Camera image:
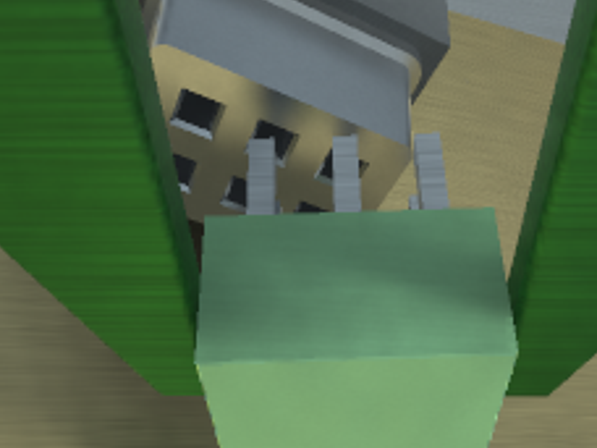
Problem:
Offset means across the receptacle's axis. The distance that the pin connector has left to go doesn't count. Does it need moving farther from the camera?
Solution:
Yes.
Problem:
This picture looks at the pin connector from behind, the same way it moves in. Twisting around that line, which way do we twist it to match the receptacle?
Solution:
Clockwise.
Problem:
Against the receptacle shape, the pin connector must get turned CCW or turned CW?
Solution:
CW
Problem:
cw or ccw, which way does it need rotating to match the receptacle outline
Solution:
cw
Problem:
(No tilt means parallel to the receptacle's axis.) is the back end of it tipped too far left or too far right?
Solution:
right
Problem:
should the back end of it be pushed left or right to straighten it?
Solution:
left
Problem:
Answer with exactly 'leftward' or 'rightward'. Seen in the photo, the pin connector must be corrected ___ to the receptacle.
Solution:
leftward
